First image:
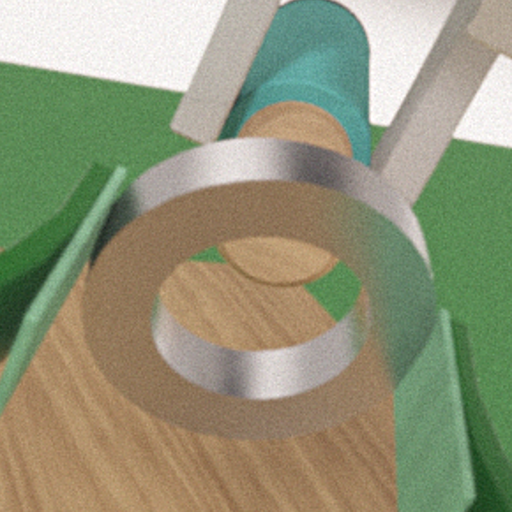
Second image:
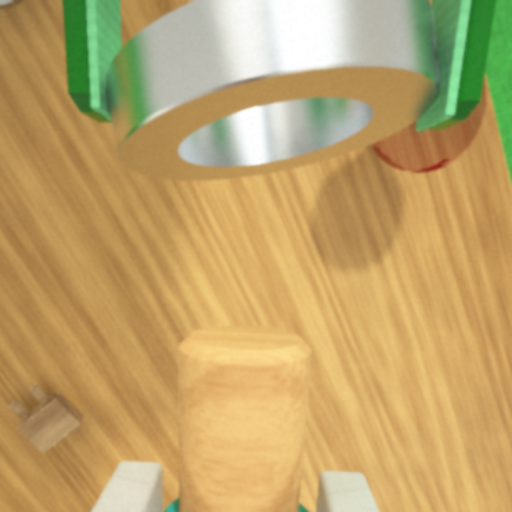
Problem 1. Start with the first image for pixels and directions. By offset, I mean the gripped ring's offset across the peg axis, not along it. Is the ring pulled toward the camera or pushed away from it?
pulled
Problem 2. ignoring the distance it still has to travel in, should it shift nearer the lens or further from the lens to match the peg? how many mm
further from the lens, 7 mm
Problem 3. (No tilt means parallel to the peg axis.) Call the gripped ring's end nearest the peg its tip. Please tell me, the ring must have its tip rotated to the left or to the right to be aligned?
To the right.
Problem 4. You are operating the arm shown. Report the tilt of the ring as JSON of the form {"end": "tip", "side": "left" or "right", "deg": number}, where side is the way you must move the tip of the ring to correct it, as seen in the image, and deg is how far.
{"end": "tip", "side": "right", "deg": 8.4}
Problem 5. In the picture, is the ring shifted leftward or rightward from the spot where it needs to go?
It's shifted leftward.
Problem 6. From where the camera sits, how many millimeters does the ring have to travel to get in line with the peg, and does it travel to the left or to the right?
1 mm, to the right
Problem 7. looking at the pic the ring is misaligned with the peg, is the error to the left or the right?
to the left
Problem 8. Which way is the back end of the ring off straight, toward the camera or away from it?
Away from the camera, by 11.7°.
